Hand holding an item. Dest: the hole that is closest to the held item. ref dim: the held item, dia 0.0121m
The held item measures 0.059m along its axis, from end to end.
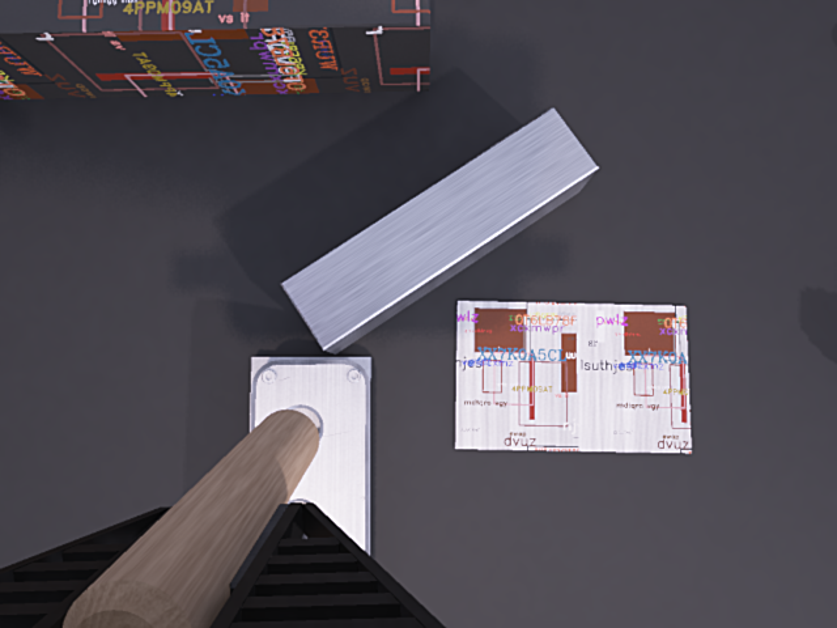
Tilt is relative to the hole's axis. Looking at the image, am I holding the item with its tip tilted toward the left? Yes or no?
No
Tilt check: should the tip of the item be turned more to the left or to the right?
left
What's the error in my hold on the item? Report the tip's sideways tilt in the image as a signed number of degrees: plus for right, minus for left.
12°
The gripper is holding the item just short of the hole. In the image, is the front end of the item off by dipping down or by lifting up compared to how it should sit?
up
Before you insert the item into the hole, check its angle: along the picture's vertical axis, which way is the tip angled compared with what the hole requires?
Up
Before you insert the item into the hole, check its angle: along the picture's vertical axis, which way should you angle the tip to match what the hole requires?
Down
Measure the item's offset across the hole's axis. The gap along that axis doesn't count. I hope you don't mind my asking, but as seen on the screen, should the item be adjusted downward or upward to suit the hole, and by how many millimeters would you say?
Downward, 3.8 mm
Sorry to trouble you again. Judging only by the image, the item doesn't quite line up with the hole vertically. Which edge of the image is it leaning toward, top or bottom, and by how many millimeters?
Top, 3.8 mm
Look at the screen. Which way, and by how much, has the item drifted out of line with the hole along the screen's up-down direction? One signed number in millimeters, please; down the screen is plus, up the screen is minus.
-3.8 mm
